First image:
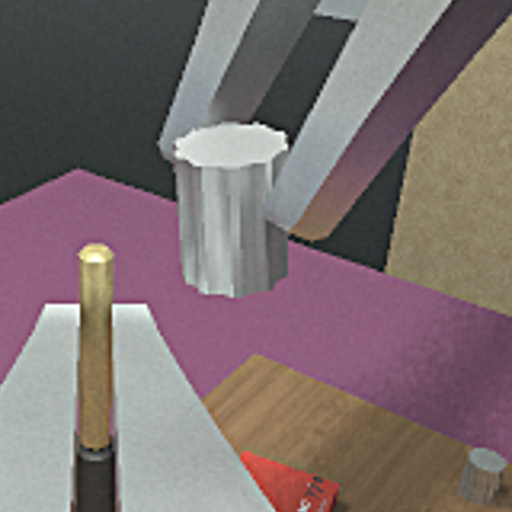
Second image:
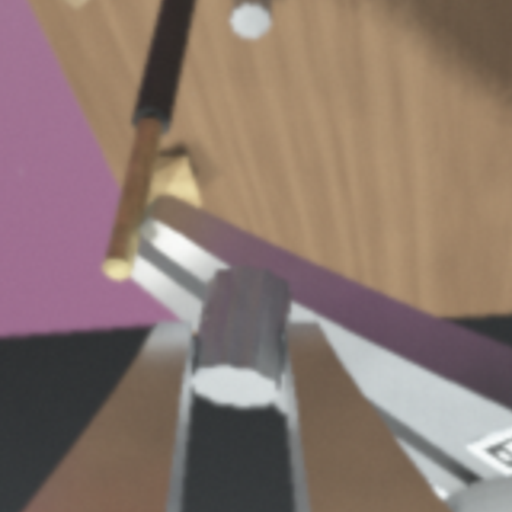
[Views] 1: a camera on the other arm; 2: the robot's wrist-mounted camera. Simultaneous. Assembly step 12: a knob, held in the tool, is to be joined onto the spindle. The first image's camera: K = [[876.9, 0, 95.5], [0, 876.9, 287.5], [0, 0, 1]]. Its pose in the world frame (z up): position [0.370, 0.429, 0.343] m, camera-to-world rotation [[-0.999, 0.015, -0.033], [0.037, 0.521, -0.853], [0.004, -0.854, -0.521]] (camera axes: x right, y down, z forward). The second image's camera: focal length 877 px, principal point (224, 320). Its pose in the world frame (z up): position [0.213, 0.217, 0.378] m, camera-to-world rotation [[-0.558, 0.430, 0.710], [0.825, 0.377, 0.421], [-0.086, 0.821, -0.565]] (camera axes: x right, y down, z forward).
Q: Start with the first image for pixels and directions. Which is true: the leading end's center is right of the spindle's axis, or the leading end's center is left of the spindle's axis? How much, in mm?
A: right, 25.7 mm
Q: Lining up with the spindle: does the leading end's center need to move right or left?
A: left
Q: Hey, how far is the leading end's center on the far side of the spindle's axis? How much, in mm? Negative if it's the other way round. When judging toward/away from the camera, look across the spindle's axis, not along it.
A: -18.3
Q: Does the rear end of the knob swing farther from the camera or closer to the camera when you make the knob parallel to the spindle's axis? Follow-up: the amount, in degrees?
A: farther, 2°
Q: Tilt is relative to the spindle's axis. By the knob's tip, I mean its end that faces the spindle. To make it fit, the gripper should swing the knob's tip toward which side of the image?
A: Left
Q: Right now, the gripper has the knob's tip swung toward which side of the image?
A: Right
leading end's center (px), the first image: (234, 268)
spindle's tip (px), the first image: (96, 249)
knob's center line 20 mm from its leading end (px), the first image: (230, 163)
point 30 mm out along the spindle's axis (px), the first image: (96, 102)
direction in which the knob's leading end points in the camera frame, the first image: [0.11, 0.85, 0.52]
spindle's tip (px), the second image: (117, 273)
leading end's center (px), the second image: (249, 288)
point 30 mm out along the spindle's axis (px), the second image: (91, 385)
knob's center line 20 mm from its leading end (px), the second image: (236, 372)
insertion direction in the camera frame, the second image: [0.11, -0.81, 0.58]
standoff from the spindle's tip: 6.8 mm
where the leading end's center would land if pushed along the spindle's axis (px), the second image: (252, 264)
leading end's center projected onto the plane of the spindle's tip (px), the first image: (231, 302)
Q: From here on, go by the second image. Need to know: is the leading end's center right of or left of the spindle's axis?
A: right
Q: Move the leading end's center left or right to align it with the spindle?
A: left
